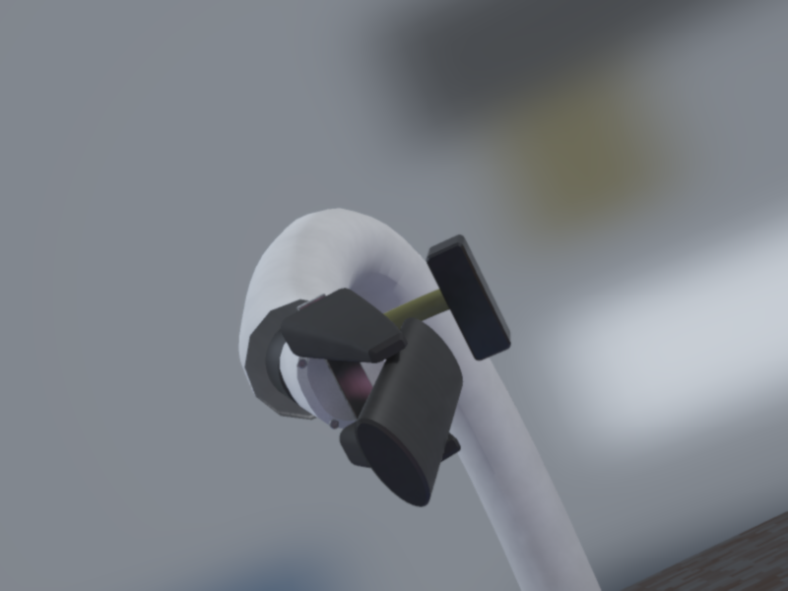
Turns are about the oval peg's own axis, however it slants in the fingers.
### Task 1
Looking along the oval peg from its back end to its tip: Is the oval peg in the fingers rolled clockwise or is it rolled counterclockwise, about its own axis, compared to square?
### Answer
clockwise

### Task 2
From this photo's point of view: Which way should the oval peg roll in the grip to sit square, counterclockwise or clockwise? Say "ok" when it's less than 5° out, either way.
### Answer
clockwise
